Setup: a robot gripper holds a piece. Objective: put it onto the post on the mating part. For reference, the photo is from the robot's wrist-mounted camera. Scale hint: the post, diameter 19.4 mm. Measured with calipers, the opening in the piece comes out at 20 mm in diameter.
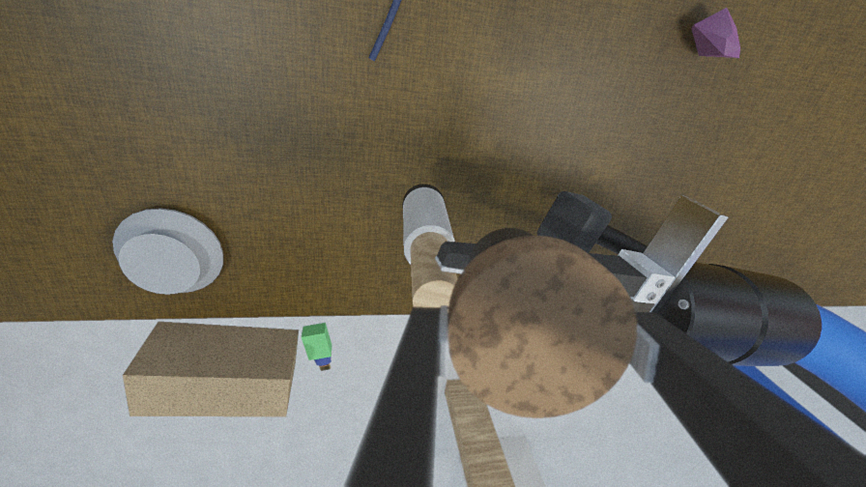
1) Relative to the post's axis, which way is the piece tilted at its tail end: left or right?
left

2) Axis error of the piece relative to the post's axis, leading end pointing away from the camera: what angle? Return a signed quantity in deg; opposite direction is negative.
+14.2

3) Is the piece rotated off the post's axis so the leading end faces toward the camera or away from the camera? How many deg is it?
away, 14.2°

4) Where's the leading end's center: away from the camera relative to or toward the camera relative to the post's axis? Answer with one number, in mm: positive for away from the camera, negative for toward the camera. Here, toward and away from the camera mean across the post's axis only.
-11.6

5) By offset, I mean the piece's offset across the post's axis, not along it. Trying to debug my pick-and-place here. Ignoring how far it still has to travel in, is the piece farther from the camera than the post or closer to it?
Closer

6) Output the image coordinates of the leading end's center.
x=507, y=266

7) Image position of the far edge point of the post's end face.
x=443, y=319

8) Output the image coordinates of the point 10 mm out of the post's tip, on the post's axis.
x=439, y=317

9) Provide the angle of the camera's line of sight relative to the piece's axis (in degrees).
20.2°

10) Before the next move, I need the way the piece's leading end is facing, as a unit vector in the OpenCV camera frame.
[0.04, -0.26, 0.96]

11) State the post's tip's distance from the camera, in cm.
15.3 cm

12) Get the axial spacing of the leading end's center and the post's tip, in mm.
7.1 mm

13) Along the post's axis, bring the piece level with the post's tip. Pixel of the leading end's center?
x=503, y=256

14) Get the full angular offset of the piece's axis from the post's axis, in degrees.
14.5°
